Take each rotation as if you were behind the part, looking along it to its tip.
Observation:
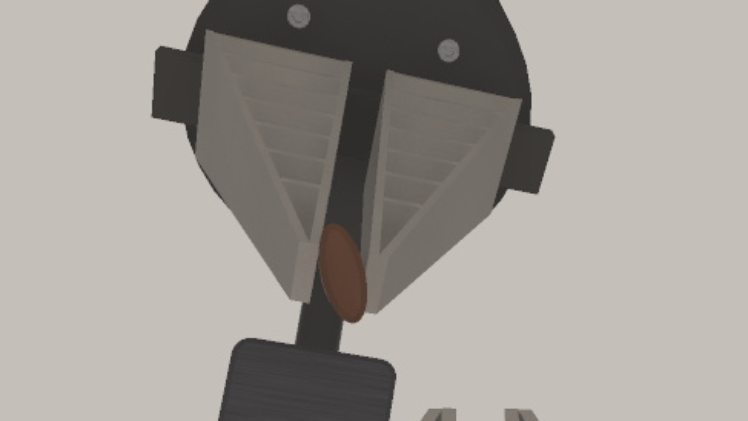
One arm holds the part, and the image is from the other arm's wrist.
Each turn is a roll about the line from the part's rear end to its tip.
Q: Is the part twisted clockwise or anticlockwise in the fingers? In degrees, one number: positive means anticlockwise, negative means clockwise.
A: -22.8
